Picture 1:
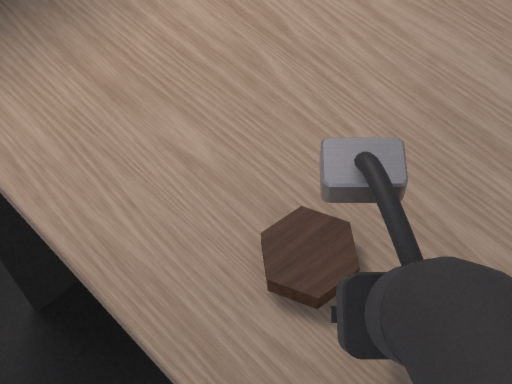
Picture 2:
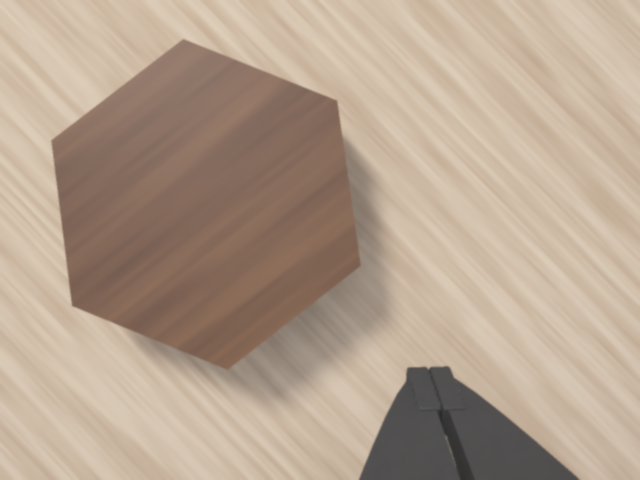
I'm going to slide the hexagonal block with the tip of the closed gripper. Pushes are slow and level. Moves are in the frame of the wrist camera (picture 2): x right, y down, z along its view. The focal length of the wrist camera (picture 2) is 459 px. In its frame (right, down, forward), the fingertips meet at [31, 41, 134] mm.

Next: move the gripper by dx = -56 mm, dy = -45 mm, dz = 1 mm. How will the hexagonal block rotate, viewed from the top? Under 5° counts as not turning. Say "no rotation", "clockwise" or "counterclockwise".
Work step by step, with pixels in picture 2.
The push goes from [427, 379] to [235, 226].
In picture 2, it goes mostly left.
The center of mass is at [214, 206].
The push's line passes through the center of mass.
Pushing left, through the center of mass, slides it with almost no turn.
Answer: no rotation

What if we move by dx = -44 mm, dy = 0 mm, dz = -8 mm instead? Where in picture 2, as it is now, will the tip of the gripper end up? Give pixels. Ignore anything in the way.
[274, 388]

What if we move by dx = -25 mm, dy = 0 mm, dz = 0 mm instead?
[341, 379]

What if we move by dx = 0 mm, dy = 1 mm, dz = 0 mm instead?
[427, 383]
